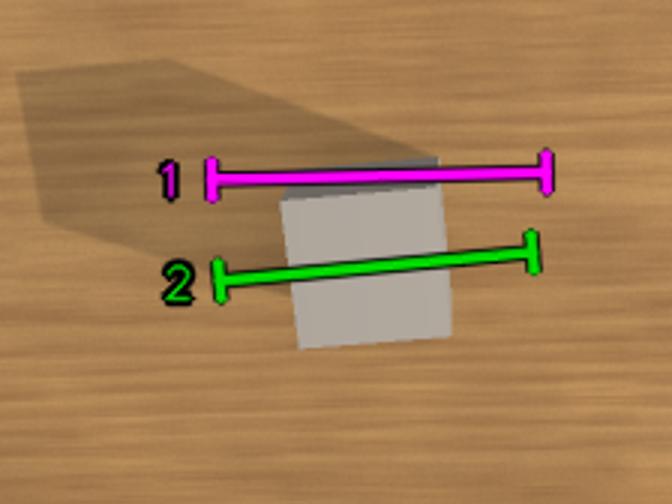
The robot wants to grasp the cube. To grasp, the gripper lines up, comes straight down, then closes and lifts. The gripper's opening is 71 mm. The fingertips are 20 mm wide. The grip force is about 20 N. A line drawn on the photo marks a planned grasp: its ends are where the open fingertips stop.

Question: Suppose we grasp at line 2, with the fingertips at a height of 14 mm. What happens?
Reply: It's held firmly, and lifts cleanly.
